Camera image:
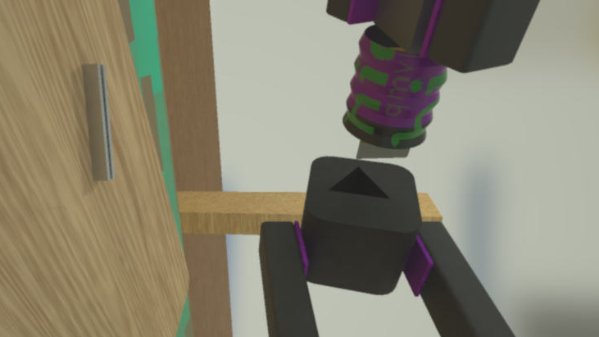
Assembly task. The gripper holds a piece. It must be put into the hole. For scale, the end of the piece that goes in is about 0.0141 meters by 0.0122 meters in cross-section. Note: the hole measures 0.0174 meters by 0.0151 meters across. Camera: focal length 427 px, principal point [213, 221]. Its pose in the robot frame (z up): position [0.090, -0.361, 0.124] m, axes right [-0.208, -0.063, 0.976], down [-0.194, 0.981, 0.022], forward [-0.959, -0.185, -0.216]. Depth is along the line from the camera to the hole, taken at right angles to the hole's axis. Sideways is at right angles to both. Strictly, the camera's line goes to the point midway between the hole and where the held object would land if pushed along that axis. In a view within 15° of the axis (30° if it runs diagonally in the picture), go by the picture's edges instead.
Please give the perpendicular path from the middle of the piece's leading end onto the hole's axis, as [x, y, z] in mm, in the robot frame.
[0.2, -0.1, -2.2]
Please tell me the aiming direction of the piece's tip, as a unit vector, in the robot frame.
[-0.77, 0.63, -0.12]
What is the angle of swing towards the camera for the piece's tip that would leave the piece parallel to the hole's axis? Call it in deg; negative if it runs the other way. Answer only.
0
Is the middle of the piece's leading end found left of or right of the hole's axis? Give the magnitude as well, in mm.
right, 2.2 mm
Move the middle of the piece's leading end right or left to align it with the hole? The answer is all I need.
left
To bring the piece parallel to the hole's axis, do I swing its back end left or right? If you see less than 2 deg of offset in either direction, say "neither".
neither
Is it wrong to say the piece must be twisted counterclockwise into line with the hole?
Yes
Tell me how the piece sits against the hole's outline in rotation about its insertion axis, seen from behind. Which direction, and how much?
Counterclockwise, 17 degrees
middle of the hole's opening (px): [358, 184]
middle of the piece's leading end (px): [376, 150]
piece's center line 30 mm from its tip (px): [407, 38]
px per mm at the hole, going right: 3.5
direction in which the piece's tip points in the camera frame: [0.00, 0.76, 0.65]
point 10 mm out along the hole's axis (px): [366, 155]
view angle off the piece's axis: 61 deg
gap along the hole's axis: 11.7 mm
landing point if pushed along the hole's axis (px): [366, 185]
